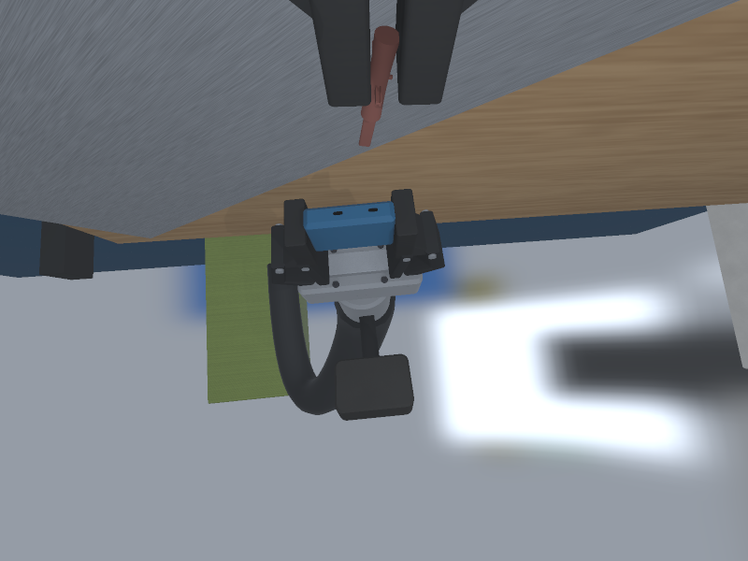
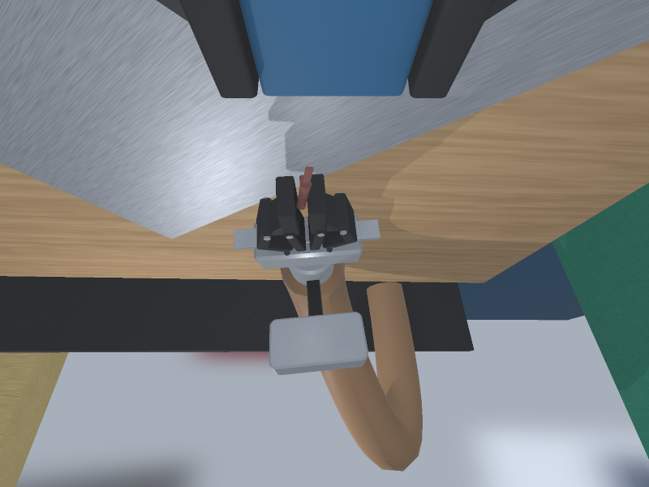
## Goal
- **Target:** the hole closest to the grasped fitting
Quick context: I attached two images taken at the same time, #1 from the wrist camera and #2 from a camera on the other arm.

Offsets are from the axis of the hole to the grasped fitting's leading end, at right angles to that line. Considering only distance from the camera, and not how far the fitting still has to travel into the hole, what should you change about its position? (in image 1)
Move it farther from the camera

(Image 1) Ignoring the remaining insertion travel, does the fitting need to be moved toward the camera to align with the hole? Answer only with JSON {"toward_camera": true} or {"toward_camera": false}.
{"toward_camera": false}

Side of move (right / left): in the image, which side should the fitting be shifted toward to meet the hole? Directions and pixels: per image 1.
Right

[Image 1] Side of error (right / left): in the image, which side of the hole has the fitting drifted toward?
Left

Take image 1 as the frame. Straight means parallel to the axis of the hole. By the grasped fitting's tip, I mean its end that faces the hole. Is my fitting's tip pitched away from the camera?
Yes.

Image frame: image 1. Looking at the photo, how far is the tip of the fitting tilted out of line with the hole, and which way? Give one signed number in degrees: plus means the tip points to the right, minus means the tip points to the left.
-11°

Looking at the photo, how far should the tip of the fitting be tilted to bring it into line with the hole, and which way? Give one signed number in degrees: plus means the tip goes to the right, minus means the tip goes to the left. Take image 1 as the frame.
11°

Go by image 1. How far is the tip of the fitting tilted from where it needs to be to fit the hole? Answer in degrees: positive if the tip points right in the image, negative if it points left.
-11°
